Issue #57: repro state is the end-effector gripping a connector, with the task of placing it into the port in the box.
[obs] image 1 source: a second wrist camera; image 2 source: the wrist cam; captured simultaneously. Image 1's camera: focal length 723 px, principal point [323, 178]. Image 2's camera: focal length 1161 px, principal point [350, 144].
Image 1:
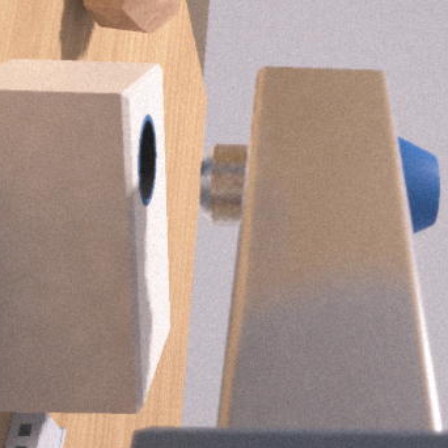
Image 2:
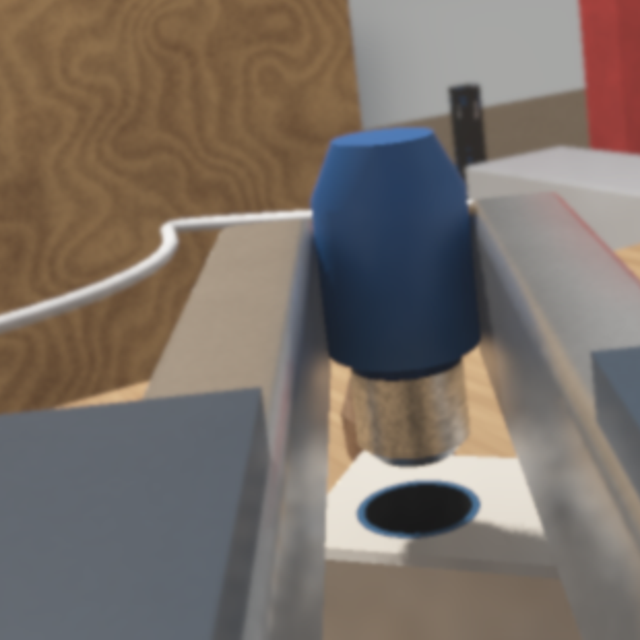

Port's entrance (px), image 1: [147, 160]
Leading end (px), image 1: [203, 184]
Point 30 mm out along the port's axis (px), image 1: [314, 164]
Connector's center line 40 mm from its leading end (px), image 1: [431, 190]
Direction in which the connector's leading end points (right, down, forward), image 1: [-1.00, -0.03, -0.04]
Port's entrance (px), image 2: [418, 507]
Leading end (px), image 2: [415, 450]
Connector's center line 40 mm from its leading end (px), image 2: [382, 138]
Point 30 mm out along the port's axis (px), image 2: [394, 289]
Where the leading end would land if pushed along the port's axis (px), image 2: [423, 528]
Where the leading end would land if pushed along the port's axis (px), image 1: [141, 182]
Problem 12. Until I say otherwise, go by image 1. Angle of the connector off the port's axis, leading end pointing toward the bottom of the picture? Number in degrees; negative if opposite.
0
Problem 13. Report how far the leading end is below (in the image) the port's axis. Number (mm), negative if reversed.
4
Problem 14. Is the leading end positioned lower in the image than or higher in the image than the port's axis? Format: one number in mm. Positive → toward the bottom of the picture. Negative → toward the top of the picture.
4
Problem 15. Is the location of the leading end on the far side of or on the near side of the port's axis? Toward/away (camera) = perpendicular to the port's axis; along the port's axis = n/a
Near side
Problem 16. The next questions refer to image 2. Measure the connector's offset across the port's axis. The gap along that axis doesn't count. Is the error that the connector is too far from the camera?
No
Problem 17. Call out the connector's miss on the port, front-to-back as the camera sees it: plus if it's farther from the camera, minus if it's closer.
-6 mm
